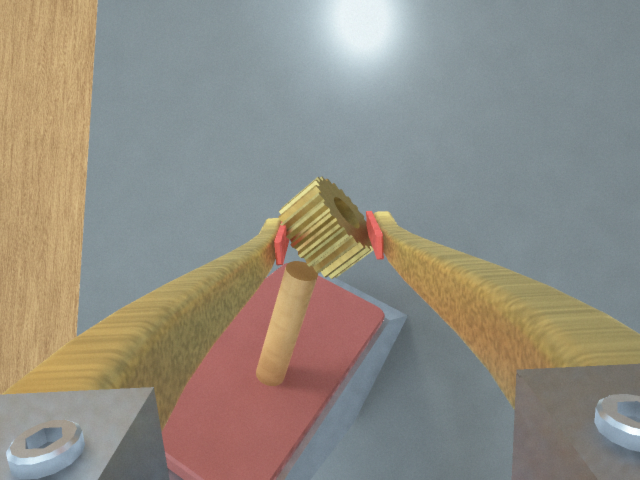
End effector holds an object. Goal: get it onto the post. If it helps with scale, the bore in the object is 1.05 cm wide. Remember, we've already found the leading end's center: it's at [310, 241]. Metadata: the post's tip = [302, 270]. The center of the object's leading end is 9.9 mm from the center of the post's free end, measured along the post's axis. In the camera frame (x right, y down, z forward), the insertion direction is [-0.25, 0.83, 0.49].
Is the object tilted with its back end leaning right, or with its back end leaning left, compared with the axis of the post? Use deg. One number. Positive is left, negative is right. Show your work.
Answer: Leading end at [310, 241]
10 mm back along its center line: [337, 220]
If it were straight, that would be at [319, 210]
The difference has a component of 19.7 px right
At about 3.73 px/mm, that's 19.7 / 3.73 = 5.3 mm
Its back end leans asin(5.3 / 10) = 32° that way, so its leading end points left
=> -32
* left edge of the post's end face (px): [286, 265]
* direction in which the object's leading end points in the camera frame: [-0.73, 0.58, 0.36]
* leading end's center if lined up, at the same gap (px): [310, 242]
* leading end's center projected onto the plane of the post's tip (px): [301, 270]
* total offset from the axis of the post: 0.3 mm
